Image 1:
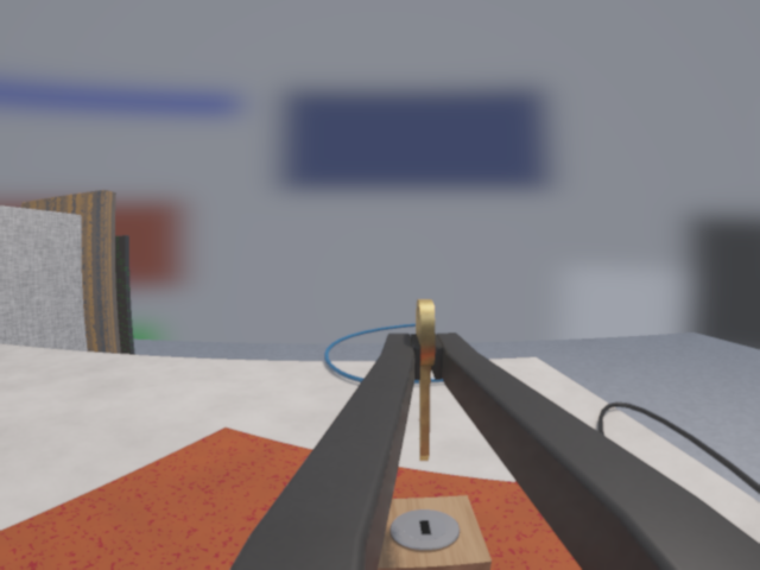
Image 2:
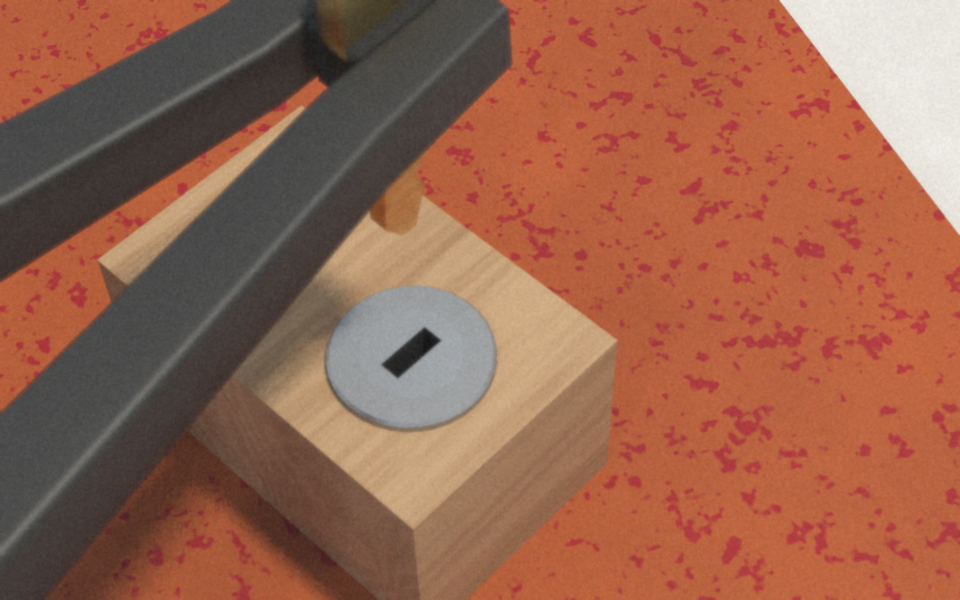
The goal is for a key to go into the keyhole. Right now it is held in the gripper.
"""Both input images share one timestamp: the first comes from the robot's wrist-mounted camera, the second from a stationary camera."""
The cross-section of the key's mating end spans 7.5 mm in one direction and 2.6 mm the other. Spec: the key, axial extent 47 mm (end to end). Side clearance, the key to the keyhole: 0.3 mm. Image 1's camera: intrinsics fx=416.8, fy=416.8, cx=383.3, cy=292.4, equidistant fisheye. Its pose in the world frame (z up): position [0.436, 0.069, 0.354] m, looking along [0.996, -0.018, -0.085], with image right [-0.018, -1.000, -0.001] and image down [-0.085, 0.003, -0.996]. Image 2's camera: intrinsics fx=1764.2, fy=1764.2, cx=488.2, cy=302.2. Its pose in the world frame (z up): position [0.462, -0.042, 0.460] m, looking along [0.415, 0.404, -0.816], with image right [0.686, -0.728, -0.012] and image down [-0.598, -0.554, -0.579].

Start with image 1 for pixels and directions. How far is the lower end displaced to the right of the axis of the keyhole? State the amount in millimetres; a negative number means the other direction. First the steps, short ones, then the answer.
Lower end at [423, 459], keyhole at [425, 527]
Gap along the axis ≈ 24.7 mm
Pushed straight in, it lands at [421, 525]
Its miss has a component of 4.3 px to the left
Scale that way ≈ 3.16 px/mm
Offset = 4.3 / 3.16 = 1.4 mm
Answer: -1.4
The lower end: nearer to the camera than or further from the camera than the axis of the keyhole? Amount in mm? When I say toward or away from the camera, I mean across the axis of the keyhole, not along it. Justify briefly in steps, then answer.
Image 1: lower end at [423, 459], keyhole at [425, 527]
Image 2: lower end at [401, 224], keyhole at [411, 352]
Let g be the gap along the axis, d the offset away from image 1's camera, and s the offset to the right in image 1
s ≈ -1.4 mm
In image 1 it looks 20.4 mm out along the axis: 0.8 g + 0.6 d = 20.4
In image 2 it looks 0.2 mm across the axis (right is positive): 0.83 d + 0.56 s = 0.2
Solving: g = 24.6 mm, d = 1.2 mm
Answer: 1.2 mm further
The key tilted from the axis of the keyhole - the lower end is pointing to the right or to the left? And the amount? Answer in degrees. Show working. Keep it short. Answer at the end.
Lower end at [423, 459]
30 mm back along its center line: [424, 361]
If it were straight, that would be at [426, 362]
The difference has a component of 1.9 px to the left
At about 3.6 px/mm, that's 1.9 / 3.6 = 0.5 mm
Its back end leans asin(0.5 / 30) = 1° that way, so its lower end points to the right
Answer: 1 degree right
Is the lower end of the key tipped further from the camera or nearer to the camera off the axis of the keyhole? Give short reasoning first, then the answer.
Lower end at [423, 459]
30 mm back along its center line: [424, 361]
If it were straight, that would be at [426, 362]
The difference has a component of 1.7 px further from the camera
At about 0.89 px/mm, that's 1.7 / 0.89 = 1.9 mm
Its back end leans asin(1.9 / 30) = 4° that way, so its lower end points nearer to the camera
Answer: nearer
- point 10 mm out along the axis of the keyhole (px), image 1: [426, 502]
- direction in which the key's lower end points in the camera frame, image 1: [0.01, 1.00, 0.02]
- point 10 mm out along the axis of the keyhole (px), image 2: [407, 308]
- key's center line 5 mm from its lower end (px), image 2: [401, 196]
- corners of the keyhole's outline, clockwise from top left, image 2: [380, 364], [424, 326], [442, 340], [397, 379]
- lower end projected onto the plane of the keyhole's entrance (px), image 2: [411, 341]
